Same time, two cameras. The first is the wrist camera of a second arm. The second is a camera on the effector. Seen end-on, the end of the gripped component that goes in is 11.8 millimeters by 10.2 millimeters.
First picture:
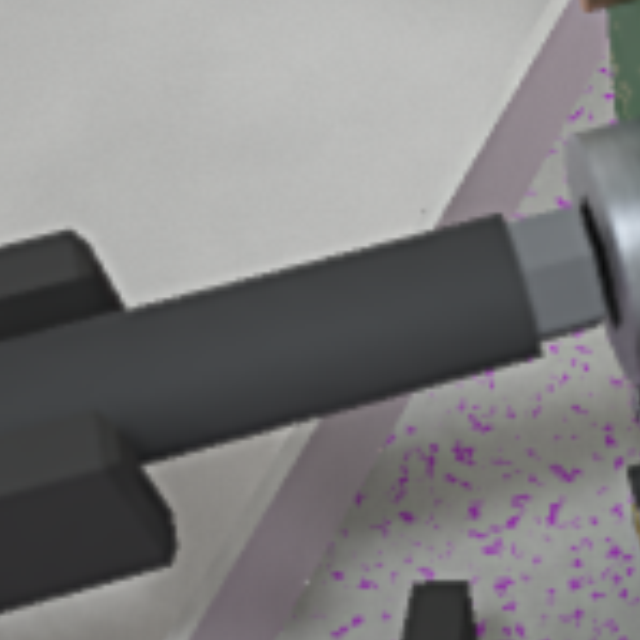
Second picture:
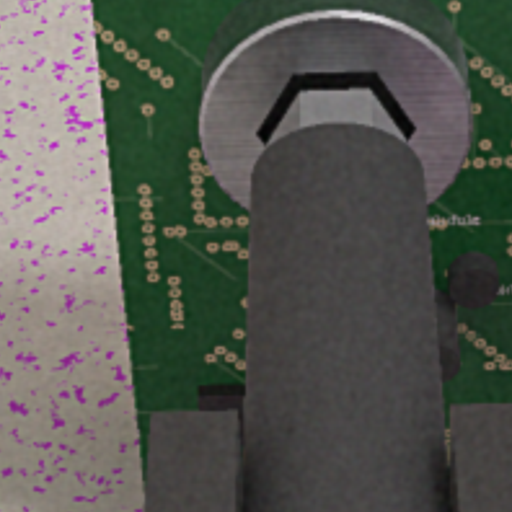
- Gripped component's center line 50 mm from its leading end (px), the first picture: [29, 415]
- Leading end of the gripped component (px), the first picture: [588, 266]
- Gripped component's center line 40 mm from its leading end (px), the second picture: [345, 461]
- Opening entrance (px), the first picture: [600, 263]
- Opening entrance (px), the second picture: [336, 131]
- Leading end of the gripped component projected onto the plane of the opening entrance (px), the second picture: [336, 131]

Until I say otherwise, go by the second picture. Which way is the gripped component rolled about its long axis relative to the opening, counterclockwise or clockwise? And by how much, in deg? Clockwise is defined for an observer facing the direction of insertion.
0°
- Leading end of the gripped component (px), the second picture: [336, 138]
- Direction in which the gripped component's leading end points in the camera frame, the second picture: [0.01, -0.63, 0.78]

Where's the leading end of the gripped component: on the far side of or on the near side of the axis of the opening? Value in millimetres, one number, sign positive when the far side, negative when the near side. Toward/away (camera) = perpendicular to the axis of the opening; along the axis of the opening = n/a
0

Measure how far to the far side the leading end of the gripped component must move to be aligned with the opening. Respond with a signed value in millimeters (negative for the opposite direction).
0
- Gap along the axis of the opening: 1 mm
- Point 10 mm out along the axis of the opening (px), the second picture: [338, 200]
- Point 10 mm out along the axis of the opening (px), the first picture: [492, 292]
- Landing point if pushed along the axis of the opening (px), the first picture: [600, 263]
